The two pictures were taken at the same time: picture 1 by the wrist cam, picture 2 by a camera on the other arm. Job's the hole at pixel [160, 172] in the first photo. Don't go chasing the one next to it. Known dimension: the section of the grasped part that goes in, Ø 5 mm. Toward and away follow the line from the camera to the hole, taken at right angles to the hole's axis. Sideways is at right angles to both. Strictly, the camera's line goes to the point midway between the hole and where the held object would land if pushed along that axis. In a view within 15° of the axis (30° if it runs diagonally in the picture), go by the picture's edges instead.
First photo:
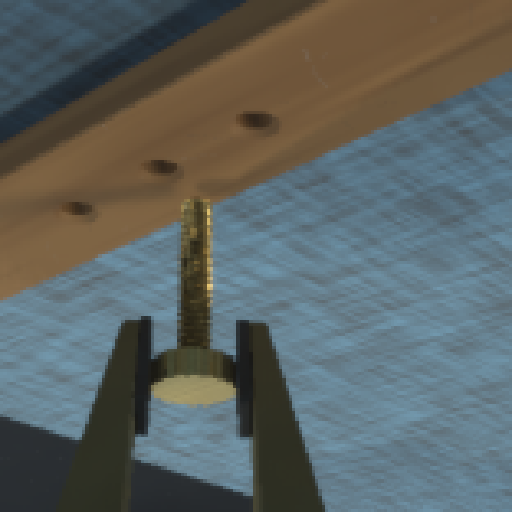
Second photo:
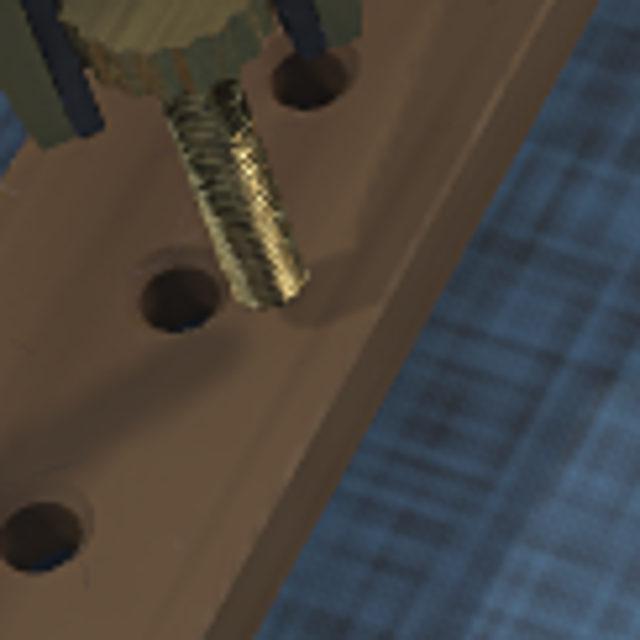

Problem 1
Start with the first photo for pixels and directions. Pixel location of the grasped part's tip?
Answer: (196, 204)
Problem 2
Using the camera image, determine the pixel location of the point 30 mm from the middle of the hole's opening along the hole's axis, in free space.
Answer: (152, 366)
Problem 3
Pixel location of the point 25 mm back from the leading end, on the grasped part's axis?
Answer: (194, 364)
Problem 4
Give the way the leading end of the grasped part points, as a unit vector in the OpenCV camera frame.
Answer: [0.02, -0.80, 0.60]
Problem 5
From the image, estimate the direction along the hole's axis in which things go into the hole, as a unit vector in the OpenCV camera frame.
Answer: [0.02, -0.80, 0.60]
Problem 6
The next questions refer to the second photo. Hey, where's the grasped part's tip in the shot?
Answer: (269, 281)
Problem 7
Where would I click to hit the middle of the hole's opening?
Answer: (175, 290)
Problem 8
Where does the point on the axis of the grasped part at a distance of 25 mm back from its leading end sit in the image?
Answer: (173, 16)
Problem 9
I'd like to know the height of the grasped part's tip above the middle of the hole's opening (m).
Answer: 0.0030 m
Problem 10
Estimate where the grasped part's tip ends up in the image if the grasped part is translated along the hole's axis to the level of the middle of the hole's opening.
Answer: (279, 310)
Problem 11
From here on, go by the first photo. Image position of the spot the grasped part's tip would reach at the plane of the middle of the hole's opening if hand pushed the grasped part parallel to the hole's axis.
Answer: (196, 187)
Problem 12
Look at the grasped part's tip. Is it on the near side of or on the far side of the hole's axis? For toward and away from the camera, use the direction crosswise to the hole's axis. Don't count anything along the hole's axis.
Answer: far side
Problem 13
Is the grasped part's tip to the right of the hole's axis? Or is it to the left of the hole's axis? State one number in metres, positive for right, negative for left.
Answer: +0.0056
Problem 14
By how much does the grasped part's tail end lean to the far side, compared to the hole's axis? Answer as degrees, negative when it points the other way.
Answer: 0
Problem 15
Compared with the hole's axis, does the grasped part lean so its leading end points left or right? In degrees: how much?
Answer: 0°
